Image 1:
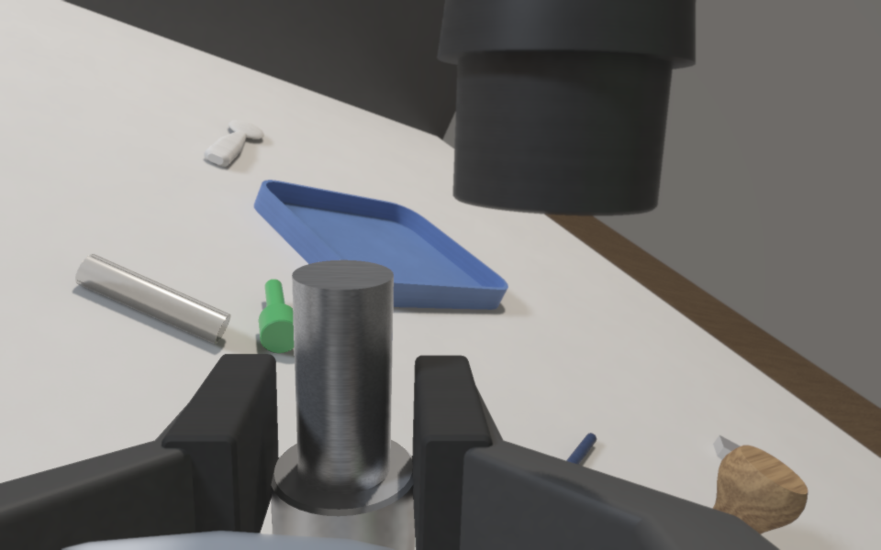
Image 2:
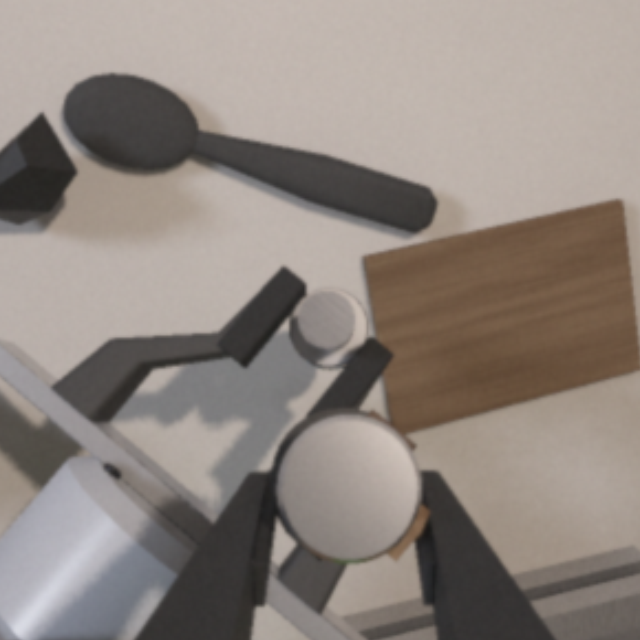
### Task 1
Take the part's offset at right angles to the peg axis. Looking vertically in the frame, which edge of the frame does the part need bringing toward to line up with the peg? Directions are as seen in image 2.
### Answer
The top edge
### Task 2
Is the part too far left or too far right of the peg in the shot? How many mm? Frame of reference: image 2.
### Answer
Right, 1.0 mm
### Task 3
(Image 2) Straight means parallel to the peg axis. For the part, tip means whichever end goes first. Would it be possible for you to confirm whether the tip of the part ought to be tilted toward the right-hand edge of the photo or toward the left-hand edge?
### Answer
It ought to be tilted toward the right-hand edge.
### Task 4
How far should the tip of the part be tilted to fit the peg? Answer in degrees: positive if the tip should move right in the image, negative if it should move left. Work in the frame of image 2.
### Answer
+3°
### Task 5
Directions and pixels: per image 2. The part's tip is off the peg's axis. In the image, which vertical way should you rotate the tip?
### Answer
Up
